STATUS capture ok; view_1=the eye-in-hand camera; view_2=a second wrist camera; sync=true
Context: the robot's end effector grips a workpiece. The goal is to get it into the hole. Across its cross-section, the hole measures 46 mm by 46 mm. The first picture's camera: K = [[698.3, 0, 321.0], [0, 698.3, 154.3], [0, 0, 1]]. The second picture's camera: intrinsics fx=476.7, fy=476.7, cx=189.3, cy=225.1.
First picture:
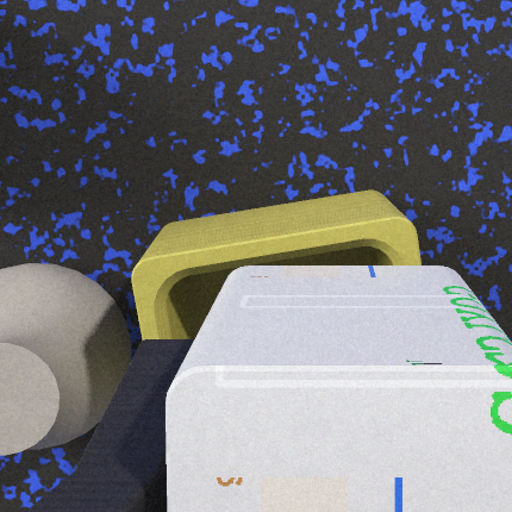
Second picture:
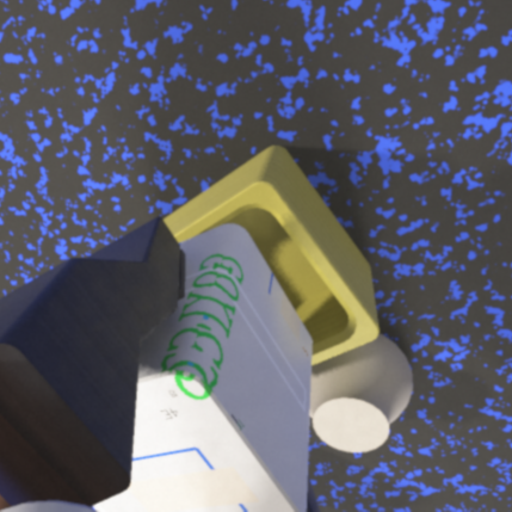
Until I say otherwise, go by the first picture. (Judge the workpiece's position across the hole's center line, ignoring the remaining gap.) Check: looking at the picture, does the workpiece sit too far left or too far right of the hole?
Too far right
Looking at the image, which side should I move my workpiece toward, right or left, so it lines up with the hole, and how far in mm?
Left, 8.8 mm
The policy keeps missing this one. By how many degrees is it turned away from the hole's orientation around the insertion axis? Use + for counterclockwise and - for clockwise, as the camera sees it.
-8.7°
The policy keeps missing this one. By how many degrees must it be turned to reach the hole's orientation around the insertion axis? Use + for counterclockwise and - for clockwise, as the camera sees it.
8.7°
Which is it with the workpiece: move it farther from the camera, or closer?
Move it farther from the camera, 2.5 mm.
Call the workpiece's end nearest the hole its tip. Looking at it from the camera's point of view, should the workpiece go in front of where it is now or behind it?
behind
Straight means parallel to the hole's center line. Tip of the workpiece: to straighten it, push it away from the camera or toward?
Toward
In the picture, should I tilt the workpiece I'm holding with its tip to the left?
Yes
